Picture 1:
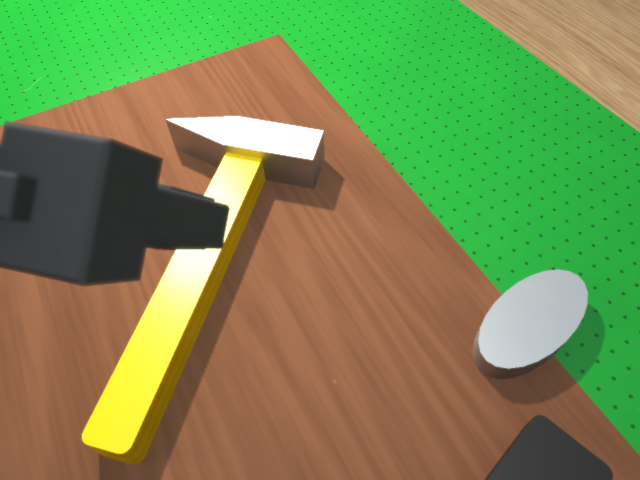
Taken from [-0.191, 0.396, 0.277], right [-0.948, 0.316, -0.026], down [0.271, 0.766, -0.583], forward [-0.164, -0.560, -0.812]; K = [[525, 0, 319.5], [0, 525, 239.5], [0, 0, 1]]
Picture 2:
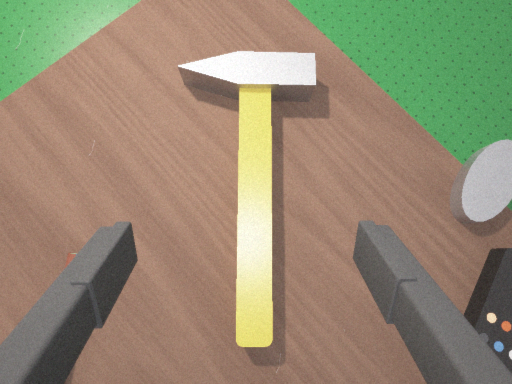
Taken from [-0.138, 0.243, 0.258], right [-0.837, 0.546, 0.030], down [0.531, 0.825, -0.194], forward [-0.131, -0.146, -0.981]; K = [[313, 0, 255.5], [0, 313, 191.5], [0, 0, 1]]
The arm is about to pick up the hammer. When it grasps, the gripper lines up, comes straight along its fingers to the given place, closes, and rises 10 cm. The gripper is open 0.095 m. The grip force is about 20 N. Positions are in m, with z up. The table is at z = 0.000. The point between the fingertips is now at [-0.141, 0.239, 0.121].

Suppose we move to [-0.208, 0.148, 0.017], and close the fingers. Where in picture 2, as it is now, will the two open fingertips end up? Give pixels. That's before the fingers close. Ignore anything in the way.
[197, 108] and [312, 109]

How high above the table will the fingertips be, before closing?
0.017 m

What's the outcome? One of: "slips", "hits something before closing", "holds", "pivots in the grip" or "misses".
holds

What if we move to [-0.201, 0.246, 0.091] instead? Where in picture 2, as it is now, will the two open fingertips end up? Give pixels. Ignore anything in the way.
[258, 195] and [430, 194]

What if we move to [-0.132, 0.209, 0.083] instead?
[118, 207] and [288, 206]

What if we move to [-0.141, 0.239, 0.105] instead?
[147, 242] and [343, 241]

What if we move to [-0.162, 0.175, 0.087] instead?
[134, 130] and [299, 130]

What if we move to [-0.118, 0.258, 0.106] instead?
[123, 306] and [329, 303]

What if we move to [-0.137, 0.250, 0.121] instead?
[140, 269] and [364, 267]

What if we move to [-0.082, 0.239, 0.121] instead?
[4, 322] and [241, 319]

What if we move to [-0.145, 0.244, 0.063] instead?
[179, 249] and [334, 248]
